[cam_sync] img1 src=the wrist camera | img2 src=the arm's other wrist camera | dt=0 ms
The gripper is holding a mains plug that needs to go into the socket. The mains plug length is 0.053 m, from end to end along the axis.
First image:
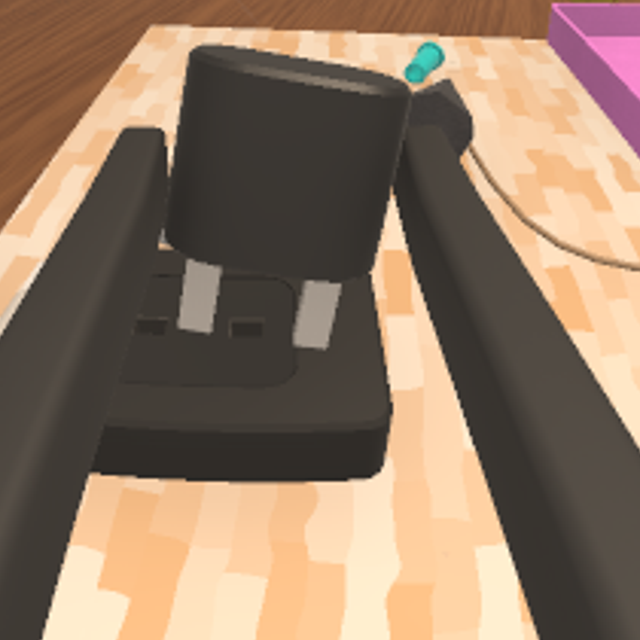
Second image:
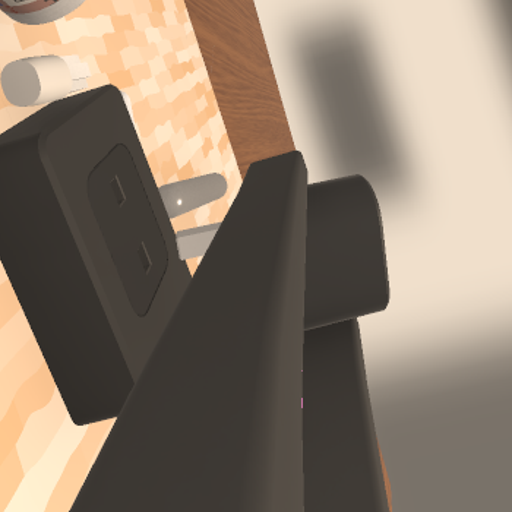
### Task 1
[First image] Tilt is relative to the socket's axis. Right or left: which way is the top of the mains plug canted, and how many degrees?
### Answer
Right, 12.3 degrees
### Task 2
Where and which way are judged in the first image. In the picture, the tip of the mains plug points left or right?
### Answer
left
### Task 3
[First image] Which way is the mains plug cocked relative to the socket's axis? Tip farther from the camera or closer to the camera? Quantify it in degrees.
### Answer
closer, 14.4°
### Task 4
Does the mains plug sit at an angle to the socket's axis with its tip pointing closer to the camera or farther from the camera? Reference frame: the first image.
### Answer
closer
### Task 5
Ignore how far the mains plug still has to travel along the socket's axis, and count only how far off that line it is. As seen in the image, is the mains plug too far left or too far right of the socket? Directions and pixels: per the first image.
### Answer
Too far right
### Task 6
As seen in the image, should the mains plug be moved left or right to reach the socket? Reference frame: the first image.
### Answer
Left
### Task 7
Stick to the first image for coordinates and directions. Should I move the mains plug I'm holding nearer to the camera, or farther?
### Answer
I should move it farther.
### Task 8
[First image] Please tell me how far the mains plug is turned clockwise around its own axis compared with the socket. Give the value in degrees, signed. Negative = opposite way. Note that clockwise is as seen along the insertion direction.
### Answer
0.0
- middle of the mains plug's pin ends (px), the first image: (252, 335)
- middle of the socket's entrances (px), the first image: (198, 327)
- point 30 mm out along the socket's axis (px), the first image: (186, 223)
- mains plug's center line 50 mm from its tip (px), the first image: (299, 83)
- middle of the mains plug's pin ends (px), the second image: (184, 284)
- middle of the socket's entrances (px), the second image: (131, 224)
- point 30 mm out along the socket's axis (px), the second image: (228, 197)
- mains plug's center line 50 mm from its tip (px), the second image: (362, 243)
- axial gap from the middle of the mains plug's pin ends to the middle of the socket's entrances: 15.7 mm
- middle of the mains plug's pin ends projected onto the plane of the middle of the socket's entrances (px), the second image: (129, 299)
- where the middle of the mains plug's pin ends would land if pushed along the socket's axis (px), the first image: (255, 386)
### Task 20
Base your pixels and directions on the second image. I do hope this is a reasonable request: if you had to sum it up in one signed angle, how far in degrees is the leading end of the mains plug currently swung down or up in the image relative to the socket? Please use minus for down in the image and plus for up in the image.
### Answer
+2.9°
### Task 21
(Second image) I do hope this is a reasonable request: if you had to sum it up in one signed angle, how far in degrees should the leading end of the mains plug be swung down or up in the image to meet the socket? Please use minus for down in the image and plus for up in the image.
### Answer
-2.9°
